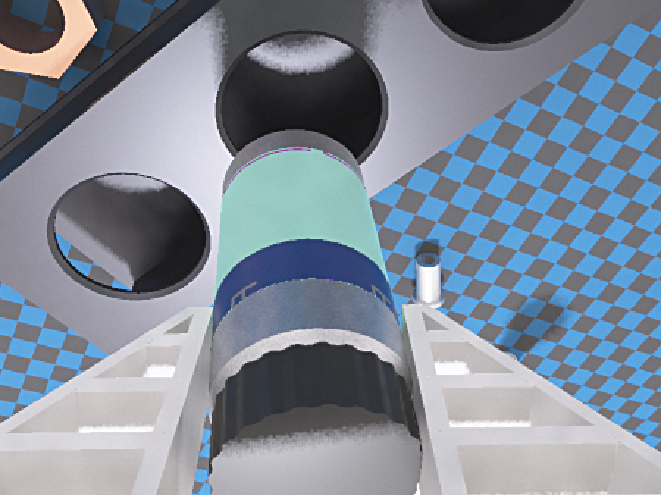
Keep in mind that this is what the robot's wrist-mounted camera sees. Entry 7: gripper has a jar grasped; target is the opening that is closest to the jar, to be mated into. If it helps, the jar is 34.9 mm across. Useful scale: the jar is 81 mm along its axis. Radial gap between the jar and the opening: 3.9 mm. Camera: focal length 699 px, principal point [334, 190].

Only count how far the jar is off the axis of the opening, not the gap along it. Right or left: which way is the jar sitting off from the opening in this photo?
left
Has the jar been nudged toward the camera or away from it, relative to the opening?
Away from it
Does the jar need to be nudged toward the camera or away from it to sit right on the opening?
Toward it
